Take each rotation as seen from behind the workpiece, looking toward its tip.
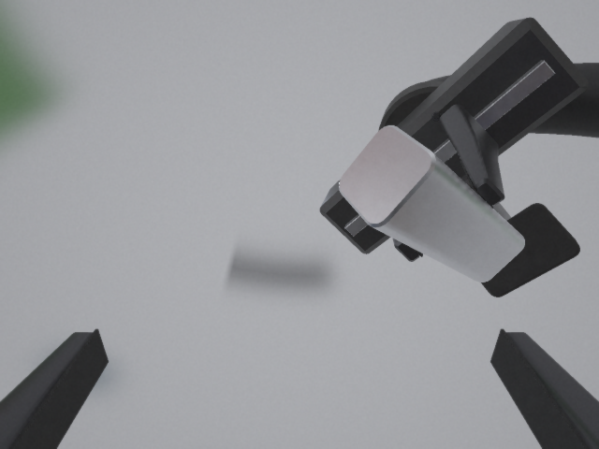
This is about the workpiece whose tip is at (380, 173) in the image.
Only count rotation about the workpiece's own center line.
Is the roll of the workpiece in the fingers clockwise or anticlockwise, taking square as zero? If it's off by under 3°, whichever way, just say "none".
Clockwise
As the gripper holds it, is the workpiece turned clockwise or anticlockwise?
Clockwise
